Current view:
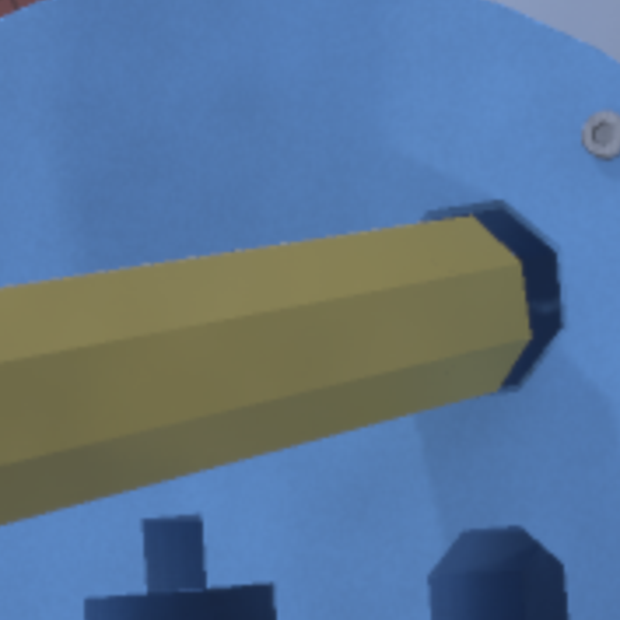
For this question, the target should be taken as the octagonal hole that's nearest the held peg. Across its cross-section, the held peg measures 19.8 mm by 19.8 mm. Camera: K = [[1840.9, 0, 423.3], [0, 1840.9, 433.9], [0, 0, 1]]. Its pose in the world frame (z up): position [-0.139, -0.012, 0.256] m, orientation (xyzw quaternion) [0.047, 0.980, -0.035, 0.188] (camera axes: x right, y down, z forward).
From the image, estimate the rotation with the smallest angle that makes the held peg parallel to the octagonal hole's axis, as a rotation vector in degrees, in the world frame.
[12, -20, 0]
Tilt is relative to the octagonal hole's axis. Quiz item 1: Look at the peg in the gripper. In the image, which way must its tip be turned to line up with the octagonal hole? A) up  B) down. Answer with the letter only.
B
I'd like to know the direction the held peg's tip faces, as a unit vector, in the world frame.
[-0.34, -0.20, -0.92]
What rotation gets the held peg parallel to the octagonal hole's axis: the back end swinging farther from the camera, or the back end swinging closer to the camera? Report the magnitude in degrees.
14° closer
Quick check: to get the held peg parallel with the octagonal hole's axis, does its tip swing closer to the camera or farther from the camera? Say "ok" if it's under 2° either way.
farther
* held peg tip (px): (456, 306)
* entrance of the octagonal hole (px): (472, 300)
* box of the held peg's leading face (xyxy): [388, 217, 529, 393]
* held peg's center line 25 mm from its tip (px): (304, 338)
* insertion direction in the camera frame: [0.37, 0.05, 0.93]
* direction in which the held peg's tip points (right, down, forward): [0.64, -0.18, 0.74]
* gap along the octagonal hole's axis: 4 mm
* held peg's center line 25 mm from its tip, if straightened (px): (368, 278)
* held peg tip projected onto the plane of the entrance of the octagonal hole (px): (470, 310)
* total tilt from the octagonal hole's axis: 23°
